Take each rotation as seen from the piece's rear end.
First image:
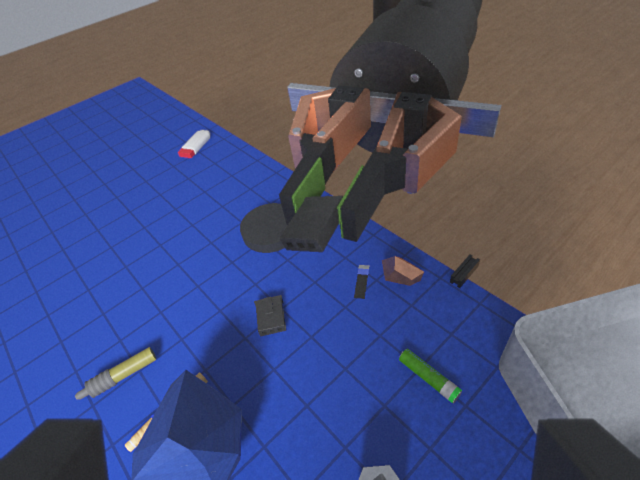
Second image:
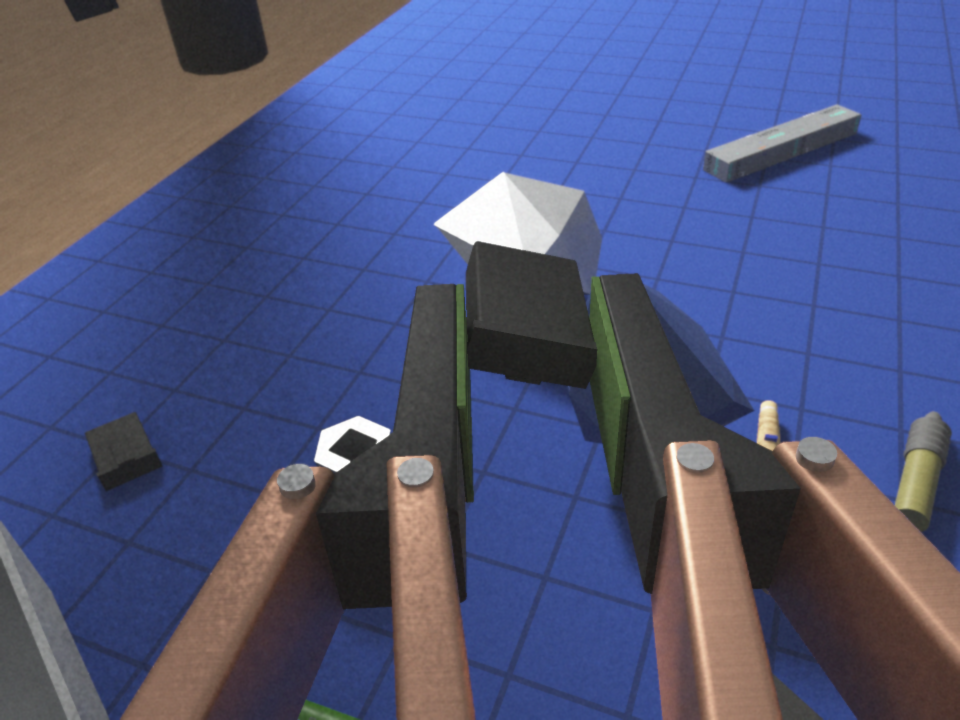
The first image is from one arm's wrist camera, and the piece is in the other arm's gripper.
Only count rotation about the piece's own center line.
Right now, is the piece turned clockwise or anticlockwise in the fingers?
clockwise

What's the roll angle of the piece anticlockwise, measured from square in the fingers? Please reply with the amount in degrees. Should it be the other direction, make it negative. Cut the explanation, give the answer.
-17
